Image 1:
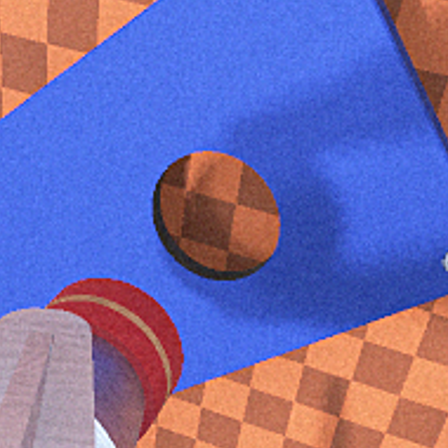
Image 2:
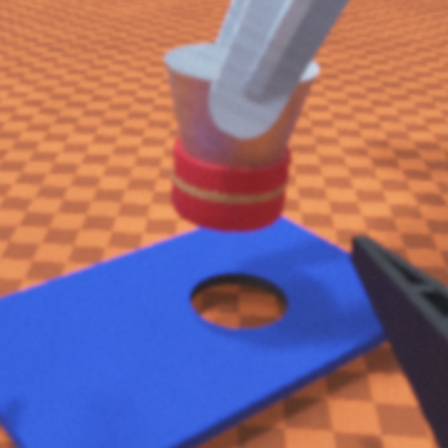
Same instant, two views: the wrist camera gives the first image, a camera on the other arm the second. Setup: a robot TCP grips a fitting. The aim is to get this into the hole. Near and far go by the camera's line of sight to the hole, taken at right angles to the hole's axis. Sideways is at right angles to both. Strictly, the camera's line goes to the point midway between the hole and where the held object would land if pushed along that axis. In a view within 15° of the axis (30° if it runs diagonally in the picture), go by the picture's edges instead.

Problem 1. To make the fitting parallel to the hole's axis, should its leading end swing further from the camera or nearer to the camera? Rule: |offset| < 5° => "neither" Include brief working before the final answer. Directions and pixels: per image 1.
If it were straight, the fitting would be seen about 42° from end-on
It's seen about 40° from end-on
Its tail end leans 42 - 40 = 2° nearer to the camera, so its leading end points further from the camera
So: neither
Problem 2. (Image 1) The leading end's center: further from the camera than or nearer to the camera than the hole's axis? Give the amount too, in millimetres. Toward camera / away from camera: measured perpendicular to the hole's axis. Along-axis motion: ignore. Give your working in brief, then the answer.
Image 1: leading end at (116, 342), hole at (214, 219)
Image 2: leading end at (226, 207), hole at (238, 298)
Let g be the gap along the axis, d the offset away from image 1's camera, and s the offset to the right in image 1
s ≈ 0.8 mm
In image 1 it looks 24.7 mm out along the axis: 0.53 g + 0.85 d = 24.7
In image 2 it looks 19.2 mm out along the axis: 0.83 g - 0.5 d - 0.25 s = 19.2
Solving: g = 29.7 mm, d = 10.5 mm
So: further, 10.5 mm
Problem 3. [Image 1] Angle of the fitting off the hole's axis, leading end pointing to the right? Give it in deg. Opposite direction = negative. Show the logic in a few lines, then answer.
Leading end at (116, 342)
10 mm back along its center line: (90, 374)
If it were straight, that would be at (88, 375)
The difference has a component of 1.3 px to the right
At about 6.51 px/mm, that's 1.3 / 6.51 = 0.2 mm
Its tail end leans asin(0.2 / 10) = 1° that way, so its leading end points to the left
So: -1
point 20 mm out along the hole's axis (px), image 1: (170, 270)
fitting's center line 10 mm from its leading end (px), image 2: (230, 164)
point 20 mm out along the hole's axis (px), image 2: (244, 227)
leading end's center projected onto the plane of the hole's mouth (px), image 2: (219, 321)
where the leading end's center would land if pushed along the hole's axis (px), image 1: (185, 259)
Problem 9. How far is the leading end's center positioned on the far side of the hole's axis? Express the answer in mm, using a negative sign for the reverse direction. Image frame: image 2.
-9.8
